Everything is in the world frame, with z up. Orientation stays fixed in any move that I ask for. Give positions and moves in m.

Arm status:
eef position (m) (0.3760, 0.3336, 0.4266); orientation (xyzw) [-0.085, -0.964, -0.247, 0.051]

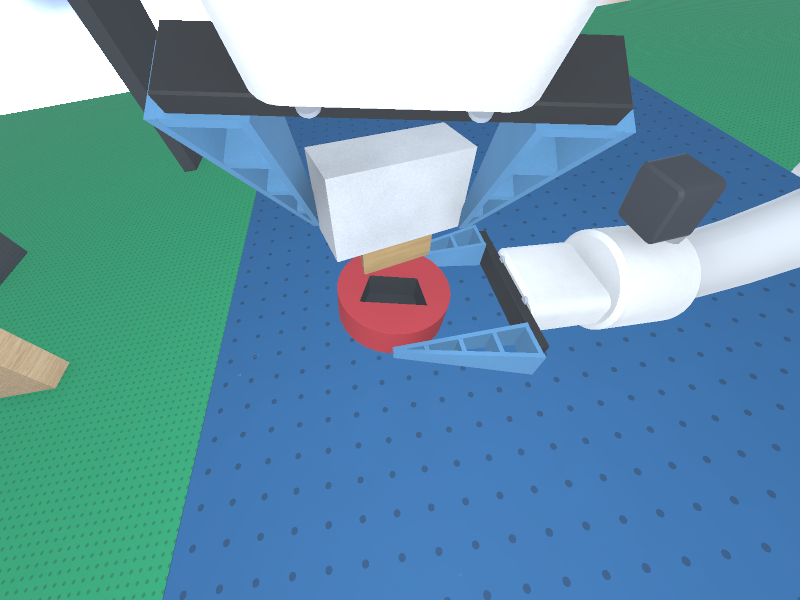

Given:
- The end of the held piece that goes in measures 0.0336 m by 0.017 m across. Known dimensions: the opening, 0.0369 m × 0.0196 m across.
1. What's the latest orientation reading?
[-0.085, -0.964, -0.247, 0.051]
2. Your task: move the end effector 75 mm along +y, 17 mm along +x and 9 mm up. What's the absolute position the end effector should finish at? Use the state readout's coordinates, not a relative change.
(0.3930, 0.4086, 0.4356)
